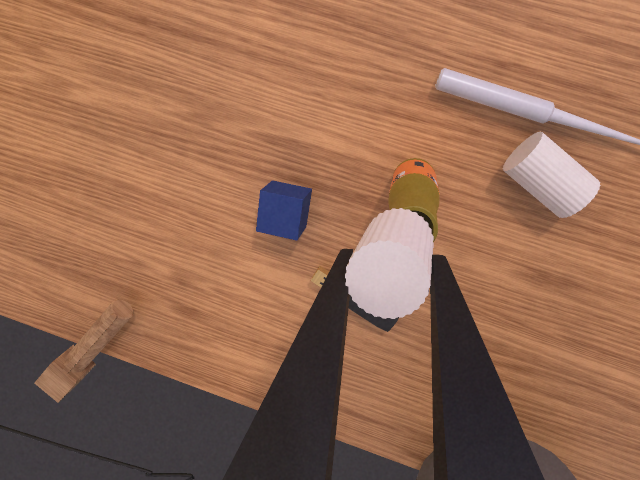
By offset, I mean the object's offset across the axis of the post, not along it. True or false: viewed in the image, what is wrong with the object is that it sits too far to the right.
False
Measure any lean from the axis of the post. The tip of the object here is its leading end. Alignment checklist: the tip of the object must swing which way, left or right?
left
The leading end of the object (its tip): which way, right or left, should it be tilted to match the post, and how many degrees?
Left, 3°
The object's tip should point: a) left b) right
a
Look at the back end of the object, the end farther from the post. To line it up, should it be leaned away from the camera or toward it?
Away
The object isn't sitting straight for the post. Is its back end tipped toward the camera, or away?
Toward
